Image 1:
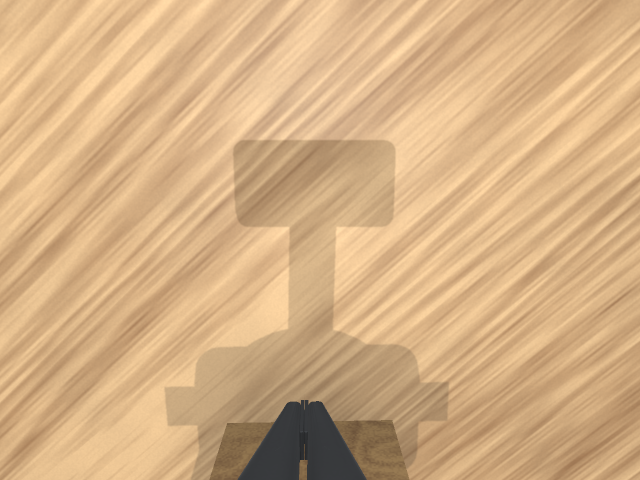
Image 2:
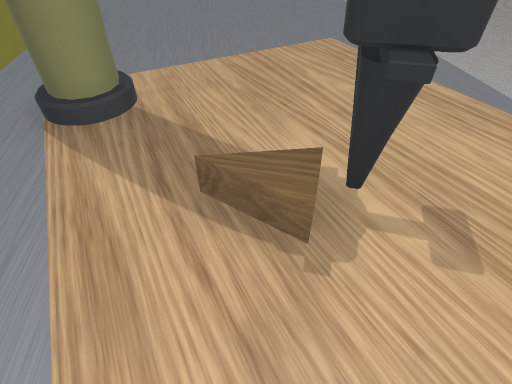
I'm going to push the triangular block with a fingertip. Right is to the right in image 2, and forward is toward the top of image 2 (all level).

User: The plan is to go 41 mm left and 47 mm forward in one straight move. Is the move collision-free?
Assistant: No.
